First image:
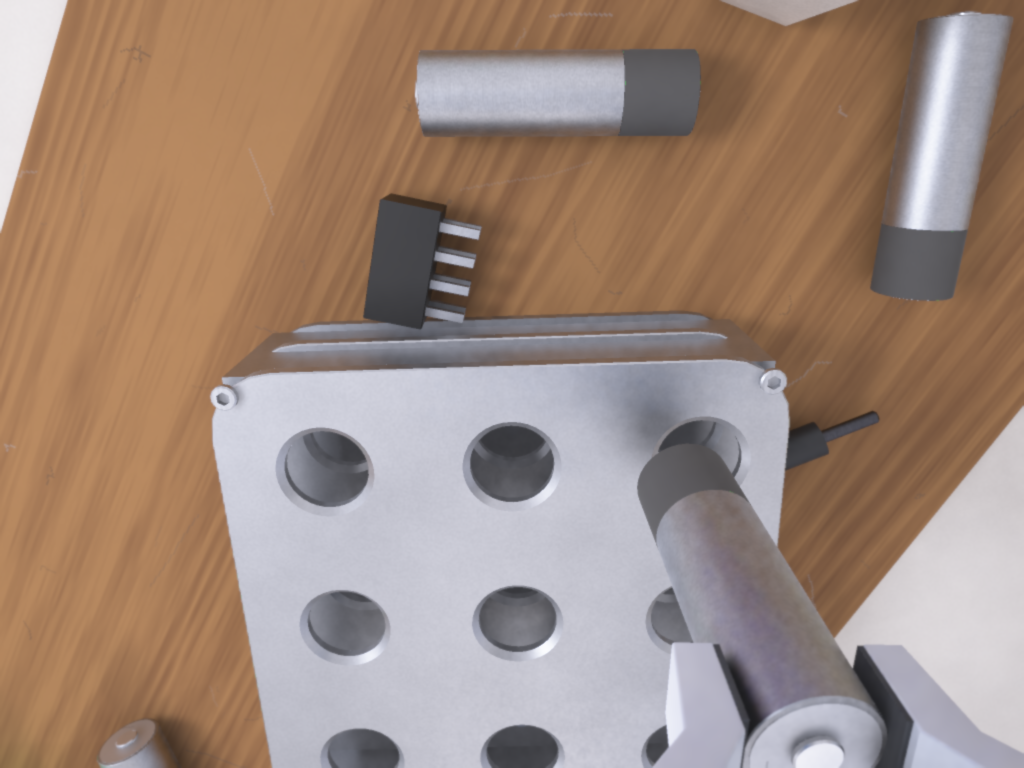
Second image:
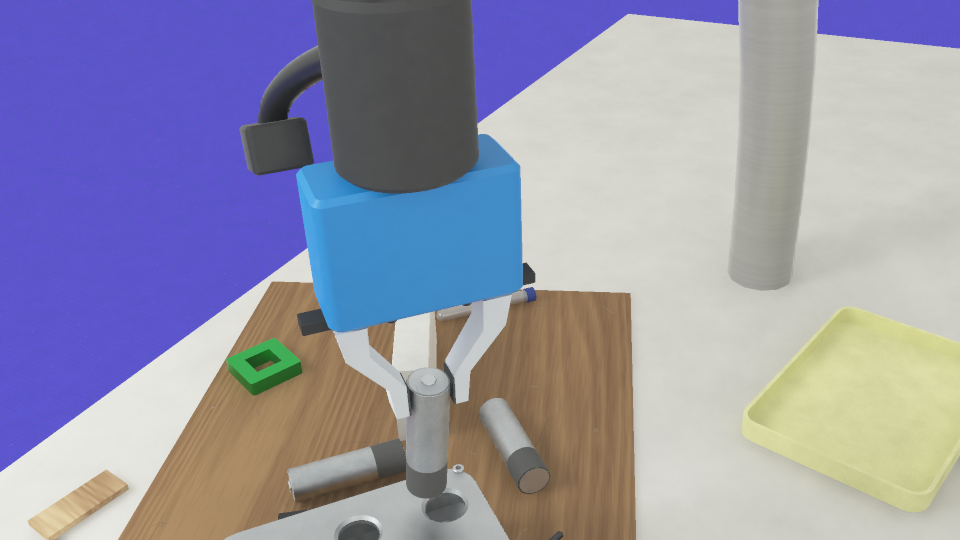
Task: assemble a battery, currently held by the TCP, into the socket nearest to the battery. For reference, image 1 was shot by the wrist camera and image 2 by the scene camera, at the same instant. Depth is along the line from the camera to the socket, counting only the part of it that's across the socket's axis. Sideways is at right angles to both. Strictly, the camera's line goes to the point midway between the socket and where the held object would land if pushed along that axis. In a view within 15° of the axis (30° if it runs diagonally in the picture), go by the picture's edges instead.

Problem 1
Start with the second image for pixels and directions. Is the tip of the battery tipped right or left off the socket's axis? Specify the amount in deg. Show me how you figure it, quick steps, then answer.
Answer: Tip at [426, 483]
50 mm back along its center line: [427, 412]
If it were straight, that would be at [419, 407]
The difference has a component of 8.4 px right
At about 2.06 px/mm, that's 8.4 / 2.06 = 4.1 mm
Its back end leans asin(4.1 / 50) = 5° that way, so its tip points left
=> 5° left

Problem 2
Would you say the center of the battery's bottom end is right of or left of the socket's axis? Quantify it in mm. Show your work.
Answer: Tip at [426, 483], socket at [445, 504]
Gap along the axis ≈ 16.1 mm
Pushed straight in, it lands at [428, 506]
Its miss has a component of 16.4 px left
Scale that way ≈ 1.91 px/mm
Offset = 16.4 / 1.91 = 8.6 mm
=> 8.6 mm left

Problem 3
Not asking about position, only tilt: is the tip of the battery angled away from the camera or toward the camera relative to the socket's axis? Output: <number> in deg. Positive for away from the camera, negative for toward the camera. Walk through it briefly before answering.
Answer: If it were straight, the battery would be seen about 46° from end-on
It's seen about 42° from end-on
Its back end leans 46 - 42 = 4° toward the camera, so its tip points away from the camera
=> 4
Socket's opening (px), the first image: [700, 462]
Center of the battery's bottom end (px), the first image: [682, 483]
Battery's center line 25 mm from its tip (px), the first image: [716, 551]
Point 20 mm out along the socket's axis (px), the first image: [721, 501]
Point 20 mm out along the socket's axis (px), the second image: [442, 476]
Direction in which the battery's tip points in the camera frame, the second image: [-0.05, 0.82, 0.57]
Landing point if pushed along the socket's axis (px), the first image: [668, 452]
